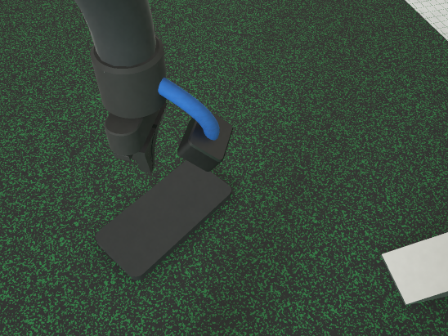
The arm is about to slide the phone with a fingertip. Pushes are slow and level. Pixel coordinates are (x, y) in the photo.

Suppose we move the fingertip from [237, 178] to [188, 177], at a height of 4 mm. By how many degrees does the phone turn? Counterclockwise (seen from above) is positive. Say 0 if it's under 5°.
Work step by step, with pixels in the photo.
In the photo, it goes mostly left.
The center of mass is at [166, 214].
The push's line passes above the center of mass.
Pushing left, above the center of mass, turns it counterclockwise.
Answer: 18
